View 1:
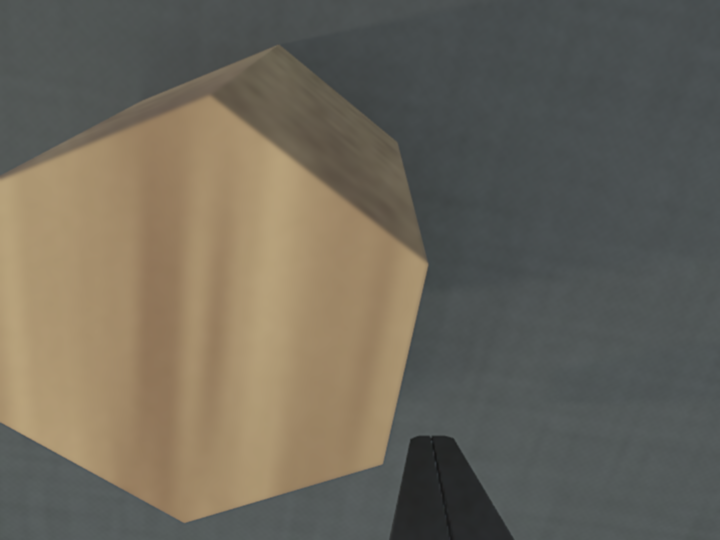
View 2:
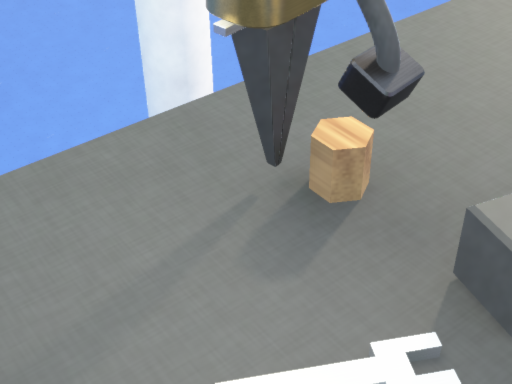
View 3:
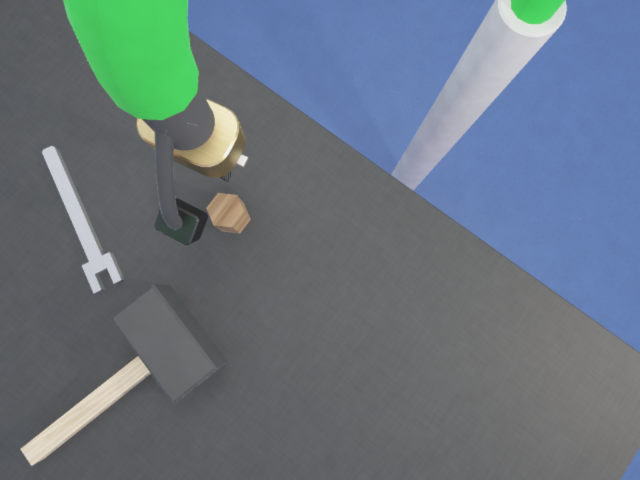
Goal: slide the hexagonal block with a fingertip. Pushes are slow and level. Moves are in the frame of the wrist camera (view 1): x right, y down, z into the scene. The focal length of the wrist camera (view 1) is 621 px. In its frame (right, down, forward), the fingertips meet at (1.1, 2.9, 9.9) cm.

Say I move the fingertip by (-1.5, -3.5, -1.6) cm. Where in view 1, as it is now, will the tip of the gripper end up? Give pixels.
(332, 224)

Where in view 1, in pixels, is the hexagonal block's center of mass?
(238, 247)

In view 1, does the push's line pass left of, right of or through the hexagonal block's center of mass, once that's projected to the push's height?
Right of it

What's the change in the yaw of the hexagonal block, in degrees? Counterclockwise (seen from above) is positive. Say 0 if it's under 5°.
21

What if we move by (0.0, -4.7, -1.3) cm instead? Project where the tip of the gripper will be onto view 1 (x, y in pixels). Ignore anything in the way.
(440, 139)
